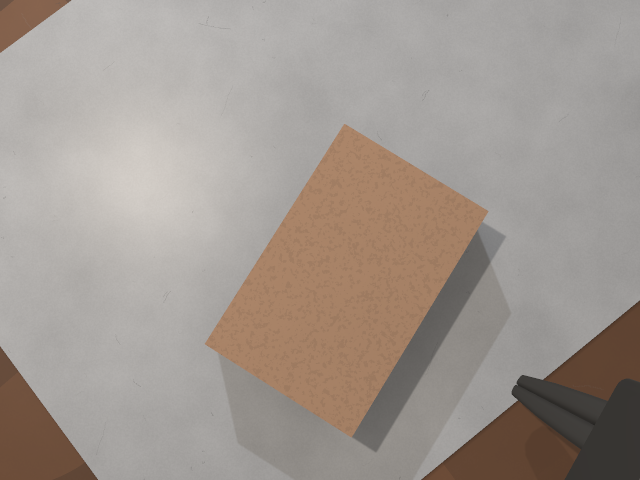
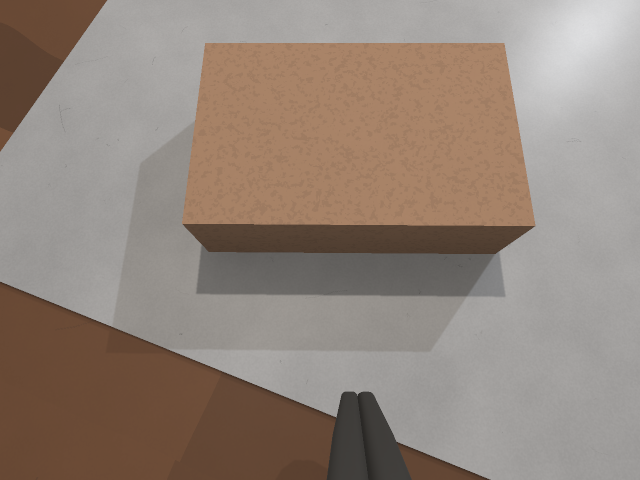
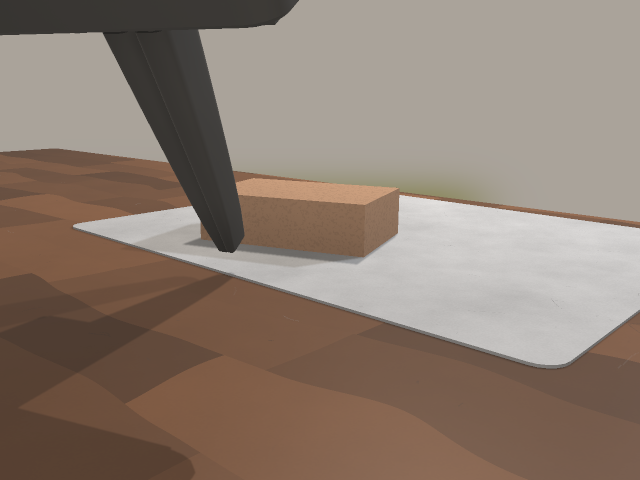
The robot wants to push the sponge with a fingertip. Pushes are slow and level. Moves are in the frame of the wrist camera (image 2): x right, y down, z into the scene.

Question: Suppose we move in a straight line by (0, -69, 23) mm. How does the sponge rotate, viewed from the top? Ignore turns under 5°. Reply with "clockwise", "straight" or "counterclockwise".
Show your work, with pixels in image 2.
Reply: The push goes from (356, 409) to (351, 191).
In image 2, it goes mostly up.
The center of mass is at (352, 150).
The push's line passes through the center of mass.
Pushing up, through the center of mass, slides it with almost no turn.
Answer: straight

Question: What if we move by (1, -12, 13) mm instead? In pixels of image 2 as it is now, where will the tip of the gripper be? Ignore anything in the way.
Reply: (354, 358)
